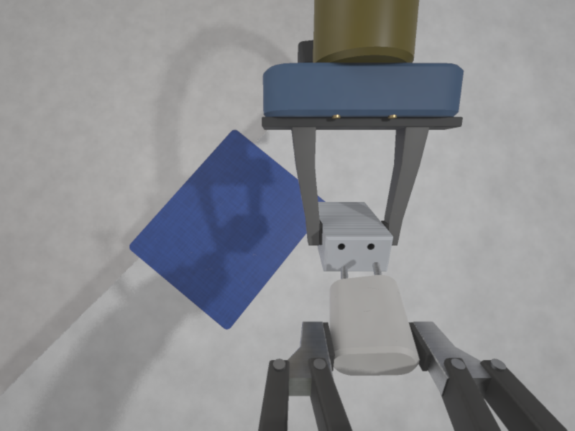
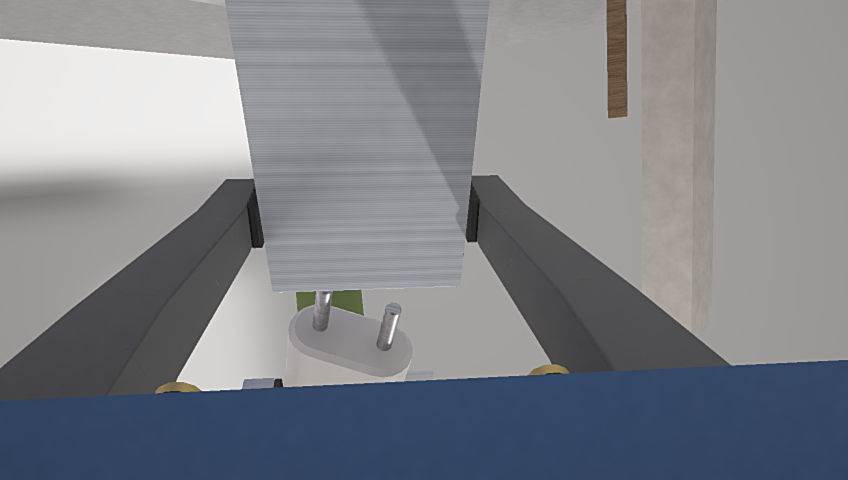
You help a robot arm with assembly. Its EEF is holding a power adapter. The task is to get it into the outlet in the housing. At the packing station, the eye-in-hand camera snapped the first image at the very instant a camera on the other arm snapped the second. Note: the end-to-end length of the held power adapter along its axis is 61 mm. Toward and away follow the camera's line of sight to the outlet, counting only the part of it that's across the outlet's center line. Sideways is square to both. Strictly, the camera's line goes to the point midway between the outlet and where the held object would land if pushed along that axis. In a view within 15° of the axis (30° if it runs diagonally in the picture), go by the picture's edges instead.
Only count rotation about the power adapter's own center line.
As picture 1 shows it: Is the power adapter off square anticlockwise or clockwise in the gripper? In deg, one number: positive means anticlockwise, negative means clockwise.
17.2
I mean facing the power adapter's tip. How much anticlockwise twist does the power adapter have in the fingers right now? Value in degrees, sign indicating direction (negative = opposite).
-17.2
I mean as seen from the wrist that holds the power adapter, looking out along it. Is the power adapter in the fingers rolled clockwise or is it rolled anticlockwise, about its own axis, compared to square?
anticlockwise
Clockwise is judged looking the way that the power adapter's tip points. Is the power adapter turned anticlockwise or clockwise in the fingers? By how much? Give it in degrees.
17.2 degrees anticlockwise
